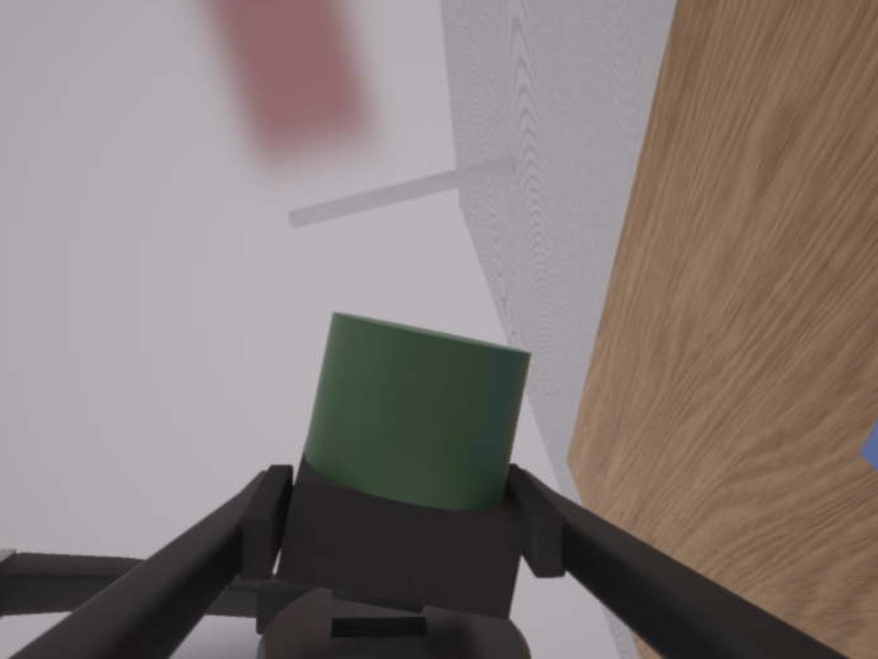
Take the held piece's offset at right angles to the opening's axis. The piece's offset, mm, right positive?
-0.9 mm
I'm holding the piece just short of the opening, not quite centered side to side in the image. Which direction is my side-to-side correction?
Rightward.
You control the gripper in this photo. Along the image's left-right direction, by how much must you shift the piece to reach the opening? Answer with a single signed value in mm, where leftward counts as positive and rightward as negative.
-0.9 mm
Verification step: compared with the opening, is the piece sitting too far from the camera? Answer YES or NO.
YES
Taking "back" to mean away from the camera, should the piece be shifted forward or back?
forward
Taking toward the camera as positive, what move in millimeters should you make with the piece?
4.1 mm
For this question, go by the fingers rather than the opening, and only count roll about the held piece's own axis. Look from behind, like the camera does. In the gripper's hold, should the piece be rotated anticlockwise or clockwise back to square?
It should be rotated clockwise by 2 degrees.
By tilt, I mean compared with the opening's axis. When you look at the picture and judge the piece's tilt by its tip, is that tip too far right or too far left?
The tip is too far left.
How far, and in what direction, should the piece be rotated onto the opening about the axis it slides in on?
2 degrees clockwise
